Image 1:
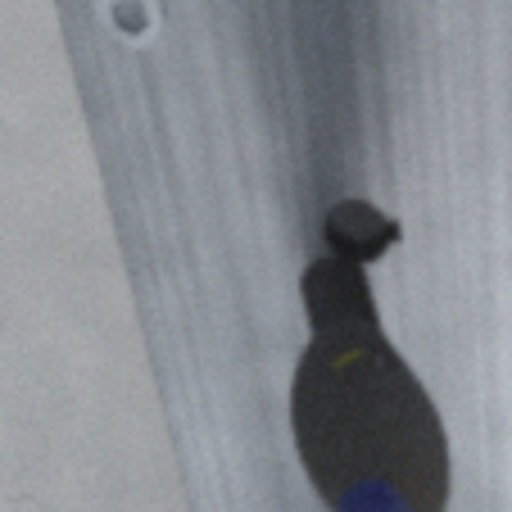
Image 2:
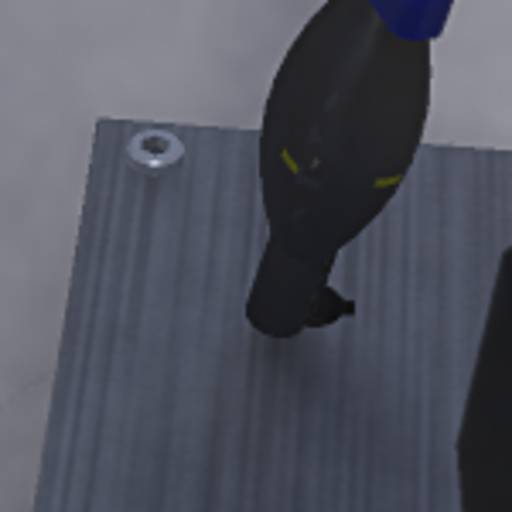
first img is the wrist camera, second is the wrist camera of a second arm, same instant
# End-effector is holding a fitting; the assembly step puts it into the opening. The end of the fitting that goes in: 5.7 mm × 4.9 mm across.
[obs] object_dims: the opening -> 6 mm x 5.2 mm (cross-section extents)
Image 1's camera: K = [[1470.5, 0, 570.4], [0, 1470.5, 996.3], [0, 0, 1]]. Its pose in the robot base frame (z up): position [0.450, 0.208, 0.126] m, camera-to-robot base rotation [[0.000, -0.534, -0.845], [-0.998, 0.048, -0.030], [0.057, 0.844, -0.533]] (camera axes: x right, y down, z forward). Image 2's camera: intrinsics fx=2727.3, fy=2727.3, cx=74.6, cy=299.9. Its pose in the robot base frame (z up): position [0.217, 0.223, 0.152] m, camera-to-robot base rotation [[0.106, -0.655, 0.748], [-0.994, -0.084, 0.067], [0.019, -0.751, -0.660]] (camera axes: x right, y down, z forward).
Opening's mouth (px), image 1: (357, 232)
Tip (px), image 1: (328, 283)
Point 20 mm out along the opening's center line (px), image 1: (352, 386)
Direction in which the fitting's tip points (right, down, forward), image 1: [-0.24, -0.82, 0.52]
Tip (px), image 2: (274, 317)
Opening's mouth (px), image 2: (310, 304)
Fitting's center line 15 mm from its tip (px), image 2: (324, 173)
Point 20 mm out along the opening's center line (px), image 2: (330, 104)
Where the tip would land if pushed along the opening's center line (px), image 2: (273, 330)
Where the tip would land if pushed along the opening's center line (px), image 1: (329, 274)
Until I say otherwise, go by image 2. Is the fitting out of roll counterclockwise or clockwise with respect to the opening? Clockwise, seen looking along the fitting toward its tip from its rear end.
Counterclockwise
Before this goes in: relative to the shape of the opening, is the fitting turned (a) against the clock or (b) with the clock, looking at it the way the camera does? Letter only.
a
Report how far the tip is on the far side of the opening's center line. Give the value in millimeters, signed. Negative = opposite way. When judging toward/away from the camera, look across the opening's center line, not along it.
-3.5
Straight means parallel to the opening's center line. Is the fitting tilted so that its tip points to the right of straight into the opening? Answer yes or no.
no
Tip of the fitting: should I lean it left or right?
Right.
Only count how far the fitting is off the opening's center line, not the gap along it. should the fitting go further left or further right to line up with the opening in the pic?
further right
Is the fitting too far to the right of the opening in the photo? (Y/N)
N
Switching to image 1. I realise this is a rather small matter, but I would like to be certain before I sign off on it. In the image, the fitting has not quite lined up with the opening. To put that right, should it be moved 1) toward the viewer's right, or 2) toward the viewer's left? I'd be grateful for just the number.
1
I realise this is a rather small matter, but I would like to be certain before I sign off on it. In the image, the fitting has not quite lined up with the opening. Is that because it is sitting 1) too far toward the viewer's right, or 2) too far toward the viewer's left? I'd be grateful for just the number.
2
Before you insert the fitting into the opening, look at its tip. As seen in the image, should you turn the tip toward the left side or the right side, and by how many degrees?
The right side, 10.5 degrees
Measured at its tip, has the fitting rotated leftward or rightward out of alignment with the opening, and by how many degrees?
Leftward, 10.5°
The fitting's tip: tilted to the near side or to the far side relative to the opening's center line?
Far side
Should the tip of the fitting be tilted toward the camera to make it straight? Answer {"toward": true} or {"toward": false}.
{"toward": true}
